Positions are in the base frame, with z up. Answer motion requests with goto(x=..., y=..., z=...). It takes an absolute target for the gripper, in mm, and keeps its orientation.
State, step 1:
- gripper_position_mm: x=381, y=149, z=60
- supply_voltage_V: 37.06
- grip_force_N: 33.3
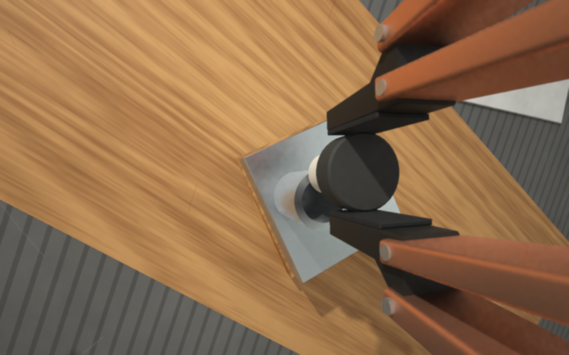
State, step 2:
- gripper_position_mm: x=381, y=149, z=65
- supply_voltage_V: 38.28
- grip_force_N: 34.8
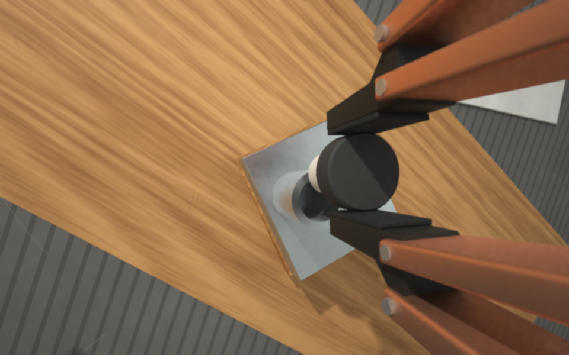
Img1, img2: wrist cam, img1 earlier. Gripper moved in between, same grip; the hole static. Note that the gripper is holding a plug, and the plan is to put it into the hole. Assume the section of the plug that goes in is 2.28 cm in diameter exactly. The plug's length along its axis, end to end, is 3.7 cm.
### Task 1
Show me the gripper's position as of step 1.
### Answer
x=381, y=149, z=60
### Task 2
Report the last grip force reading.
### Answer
34.8 N
